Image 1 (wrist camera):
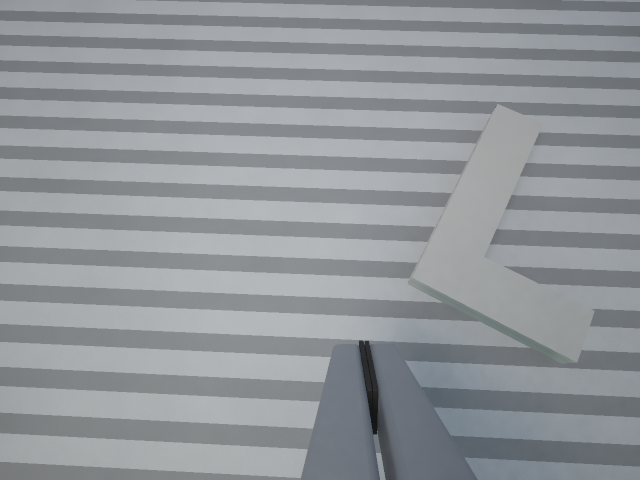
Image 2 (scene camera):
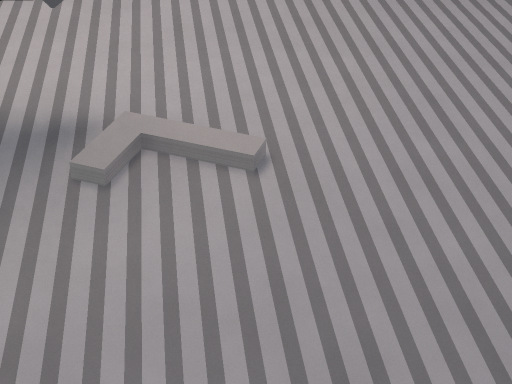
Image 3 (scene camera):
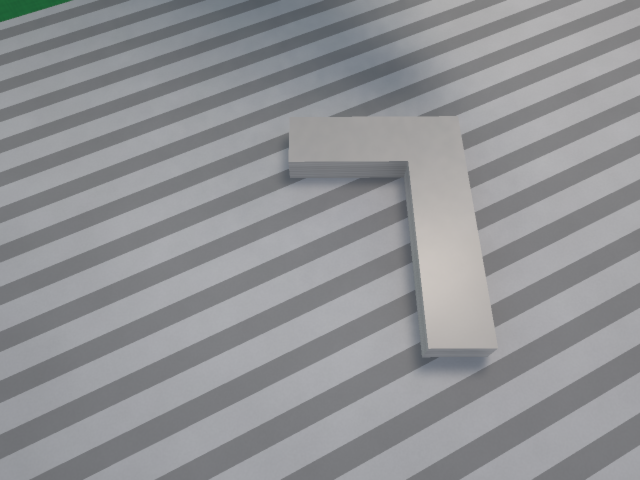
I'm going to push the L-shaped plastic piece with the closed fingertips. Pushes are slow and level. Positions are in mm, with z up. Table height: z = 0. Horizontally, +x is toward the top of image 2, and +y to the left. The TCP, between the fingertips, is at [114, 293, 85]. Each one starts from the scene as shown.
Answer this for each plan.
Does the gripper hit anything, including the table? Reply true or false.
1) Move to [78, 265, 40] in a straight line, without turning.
false
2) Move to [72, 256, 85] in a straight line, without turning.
false
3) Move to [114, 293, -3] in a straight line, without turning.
true
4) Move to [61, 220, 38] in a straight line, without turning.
false
